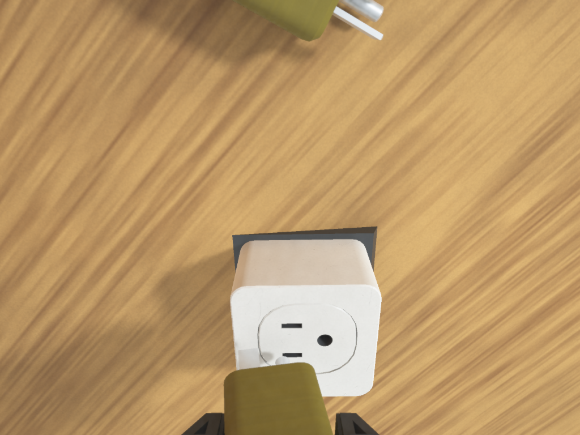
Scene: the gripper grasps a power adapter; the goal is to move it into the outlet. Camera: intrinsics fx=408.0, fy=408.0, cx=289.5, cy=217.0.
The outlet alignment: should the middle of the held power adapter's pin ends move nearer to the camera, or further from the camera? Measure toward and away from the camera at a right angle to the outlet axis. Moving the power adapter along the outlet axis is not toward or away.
nearer
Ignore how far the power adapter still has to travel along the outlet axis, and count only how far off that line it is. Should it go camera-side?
Yes.
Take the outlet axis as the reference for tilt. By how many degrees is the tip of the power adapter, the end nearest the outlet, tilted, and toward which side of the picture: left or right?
9° to the left
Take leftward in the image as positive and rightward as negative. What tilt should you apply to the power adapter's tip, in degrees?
-9°
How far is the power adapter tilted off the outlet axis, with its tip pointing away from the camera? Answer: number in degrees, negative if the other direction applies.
0
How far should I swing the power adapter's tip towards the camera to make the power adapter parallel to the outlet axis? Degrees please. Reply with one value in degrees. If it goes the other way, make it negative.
0
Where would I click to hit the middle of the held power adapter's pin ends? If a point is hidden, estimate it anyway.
(264, 362)
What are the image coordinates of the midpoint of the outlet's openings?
(307, 340)
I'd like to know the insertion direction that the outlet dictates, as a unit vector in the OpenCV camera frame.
[0.00, -0.43, 0.90]
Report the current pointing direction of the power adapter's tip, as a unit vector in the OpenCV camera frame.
[-0.16, -0.43, 0.89]
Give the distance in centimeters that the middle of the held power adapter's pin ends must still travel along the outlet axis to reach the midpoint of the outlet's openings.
0.52 cm
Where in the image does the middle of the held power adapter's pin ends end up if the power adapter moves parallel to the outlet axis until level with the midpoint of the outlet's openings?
(265, 351)
